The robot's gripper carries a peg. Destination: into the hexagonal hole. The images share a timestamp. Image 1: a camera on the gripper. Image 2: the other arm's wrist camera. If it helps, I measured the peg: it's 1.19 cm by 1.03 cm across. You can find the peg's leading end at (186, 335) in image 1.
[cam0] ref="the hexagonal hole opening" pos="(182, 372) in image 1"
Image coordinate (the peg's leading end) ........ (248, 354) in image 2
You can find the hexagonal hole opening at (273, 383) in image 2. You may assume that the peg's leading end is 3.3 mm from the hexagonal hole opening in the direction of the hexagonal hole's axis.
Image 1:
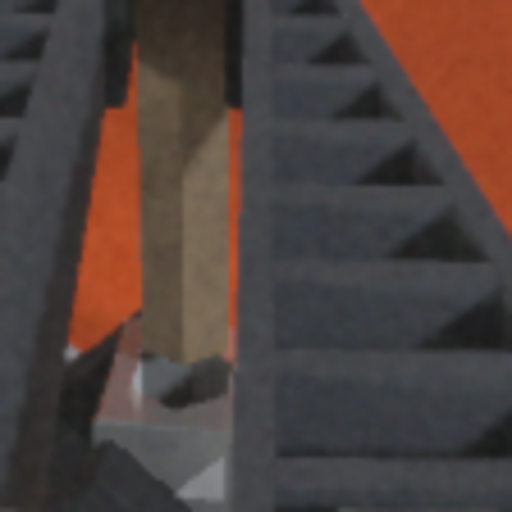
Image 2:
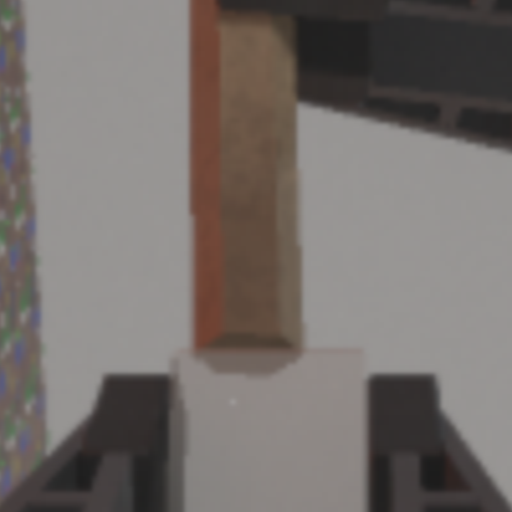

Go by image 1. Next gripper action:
Tilt the peg's back end 3 degrees toward the camera, pivoting on its leading end. Twist it 7 degrees clockwise, as seen from its back end. Shift the peg 0.0005 m left and 0.0027 m toward the camera. Then slide it straight in.
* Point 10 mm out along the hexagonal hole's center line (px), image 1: (181, 303)
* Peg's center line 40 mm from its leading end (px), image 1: (183, 36)
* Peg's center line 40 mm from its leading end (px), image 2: (242, 38)
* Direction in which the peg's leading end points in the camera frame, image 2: [0.04, 0.90, -0.44]
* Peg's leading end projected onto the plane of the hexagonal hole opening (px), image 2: (247, 383)
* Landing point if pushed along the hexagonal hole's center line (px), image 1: (186, 358)

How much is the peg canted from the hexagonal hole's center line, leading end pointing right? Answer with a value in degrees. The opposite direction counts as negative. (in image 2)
+2

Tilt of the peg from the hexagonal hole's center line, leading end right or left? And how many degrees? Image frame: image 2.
Right, 2 degrees
